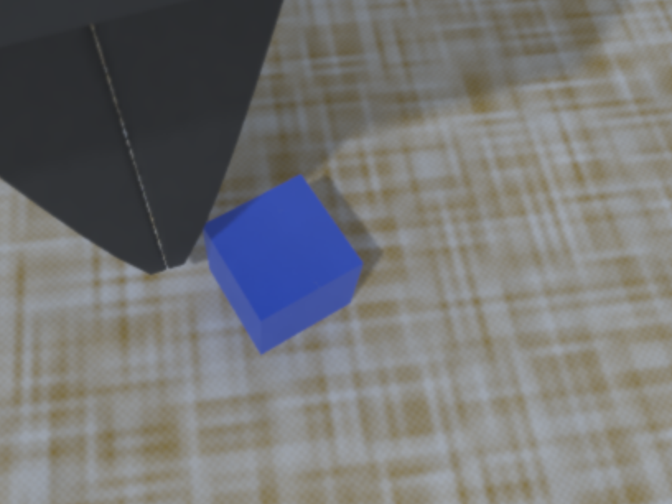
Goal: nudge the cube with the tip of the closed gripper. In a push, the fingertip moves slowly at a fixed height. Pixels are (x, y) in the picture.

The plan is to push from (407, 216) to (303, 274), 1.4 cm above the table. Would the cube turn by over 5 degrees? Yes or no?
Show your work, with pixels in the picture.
In the picture, it goes mostly left.
The center of mass is at (280, 266).
The push's line passes below the center of mass.
Pushing left, below the center of mass, turns it clockwise.
Answer: Yes
